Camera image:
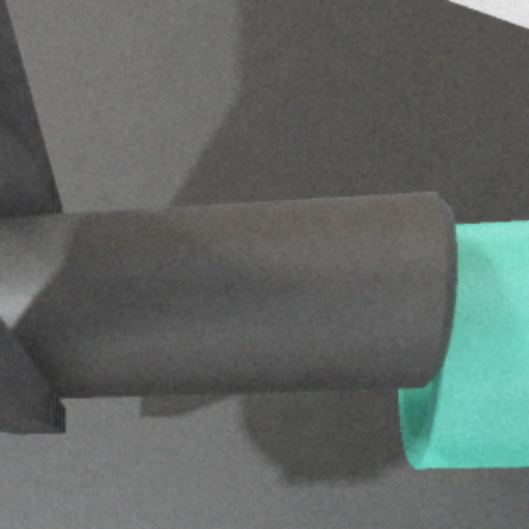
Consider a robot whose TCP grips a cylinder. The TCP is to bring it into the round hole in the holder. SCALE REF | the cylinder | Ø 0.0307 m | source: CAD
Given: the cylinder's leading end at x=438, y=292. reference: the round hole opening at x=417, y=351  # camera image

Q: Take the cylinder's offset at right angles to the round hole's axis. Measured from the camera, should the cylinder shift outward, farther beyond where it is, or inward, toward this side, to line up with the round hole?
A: Outward
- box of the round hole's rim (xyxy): [402, 260, 435, 438]
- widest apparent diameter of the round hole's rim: 179 px
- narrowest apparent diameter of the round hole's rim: 32 px
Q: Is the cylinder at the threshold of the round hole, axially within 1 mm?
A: yes
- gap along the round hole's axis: 0.2 mm
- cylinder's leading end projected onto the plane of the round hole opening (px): x=439, y=292
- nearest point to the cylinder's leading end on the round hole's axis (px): x=416, y=351
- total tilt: 0°
